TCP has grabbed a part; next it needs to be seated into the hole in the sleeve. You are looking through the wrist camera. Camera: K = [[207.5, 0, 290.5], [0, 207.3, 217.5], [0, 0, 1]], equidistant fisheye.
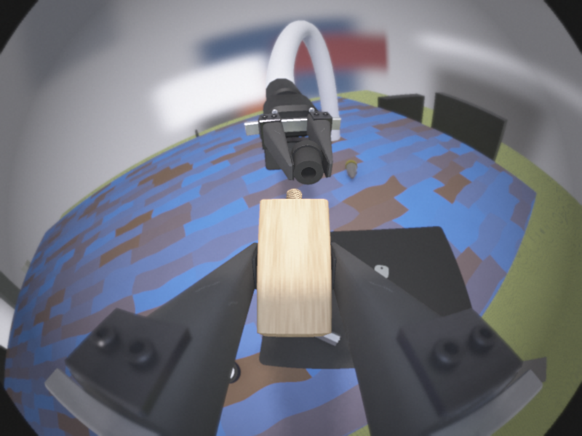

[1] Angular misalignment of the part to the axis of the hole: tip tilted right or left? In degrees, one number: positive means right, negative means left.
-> 0.9

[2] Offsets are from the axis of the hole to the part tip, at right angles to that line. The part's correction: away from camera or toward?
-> Away from the camera.

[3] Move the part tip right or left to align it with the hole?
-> Right

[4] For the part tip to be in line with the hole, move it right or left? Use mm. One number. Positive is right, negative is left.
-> 8.7

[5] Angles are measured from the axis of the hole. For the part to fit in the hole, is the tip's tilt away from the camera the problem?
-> No
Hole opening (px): (308, 173)
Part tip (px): (294, 193)
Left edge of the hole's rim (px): (301, 173)
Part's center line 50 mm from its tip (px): (294, 293)
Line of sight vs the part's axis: 48.2 degrees
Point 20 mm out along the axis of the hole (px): (310, 194)
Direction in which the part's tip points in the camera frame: [0.01, -0.82, 0.58]
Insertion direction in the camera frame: [0.00, -0.75, 0.66]
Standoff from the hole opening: 25.0 mm
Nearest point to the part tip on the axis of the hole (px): (311, 201)
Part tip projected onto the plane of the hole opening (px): (293, 166)
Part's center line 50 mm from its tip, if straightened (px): (295, 288)
